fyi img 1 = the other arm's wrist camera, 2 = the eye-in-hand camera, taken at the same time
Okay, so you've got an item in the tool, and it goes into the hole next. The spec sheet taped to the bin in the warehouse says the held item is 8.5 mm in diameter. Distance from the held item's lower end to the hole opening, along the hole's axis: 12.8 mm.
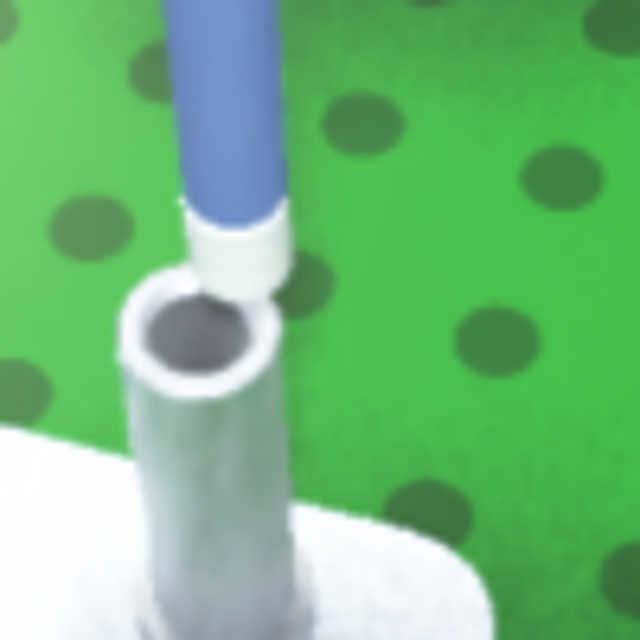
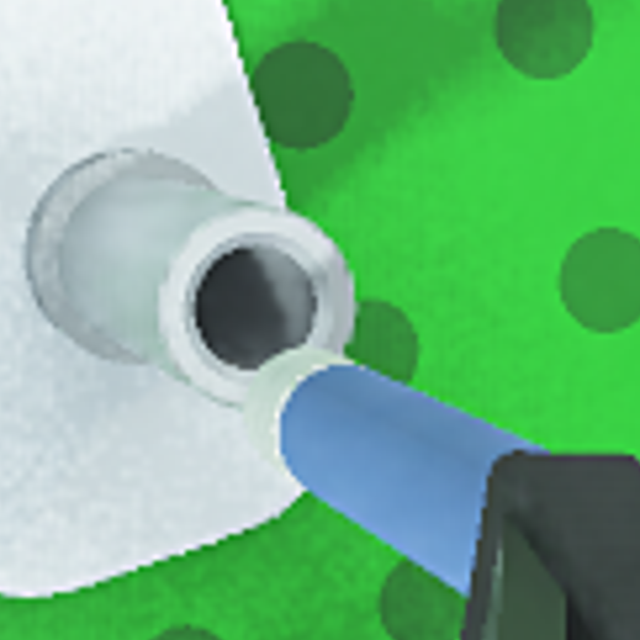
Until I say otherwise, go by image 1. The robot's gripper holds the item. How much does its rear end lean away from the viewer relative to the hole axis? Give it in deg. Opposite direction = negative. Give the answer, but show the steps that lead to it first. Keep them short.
Leading end at (241, 266)
30 mm back along its center line: (222, 23)
If it were straight, that would be at (222, 23)
The difference has a component of 0.0 px toward the viewer
At about 10.2 px/mm, that's 0.0 / 10.2 = 0.0 mm
Its rear end leans asin(0.0 / 30) = 0° that way
Answer: 0
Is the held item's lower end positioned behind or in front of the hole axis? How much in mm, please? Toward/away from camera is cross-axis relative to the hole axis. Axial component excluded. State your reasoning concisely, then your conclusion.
Image 1: leading end at (241, 266), hole at (198, 326)
Image 2: leading end at (302, 409), hole at (258, 309)
Let g be the gap along the axis, d the offset away from image 1's camera, and s the offset to the right in image 1
s ≈ 4.1 mm
In image 1 it looks 4.6 mm out along the axis: 0.59 g + 0.81 d - 0.01 s = 4.6
In image 2 it looks 5.0 mm across the axis (down is positive): -0.89 d + 0.45 s = 5.0
Solving: g = 12.7 mm, d = -3.5 mm
Answer: In front, 3.5 mm
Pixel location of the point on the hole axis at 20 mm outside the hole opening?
(183, 183)
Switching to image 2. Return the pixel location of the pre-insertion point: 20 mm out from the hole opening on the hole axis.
(330, 339)
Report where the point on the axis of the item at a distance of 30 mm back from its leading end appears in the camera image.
(432, 481)
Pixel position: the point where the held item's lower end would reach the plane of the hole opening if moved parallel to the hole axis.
(258, 385)
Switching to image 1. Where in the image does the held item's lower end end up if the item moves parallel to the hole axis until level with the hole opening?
(247, 355)
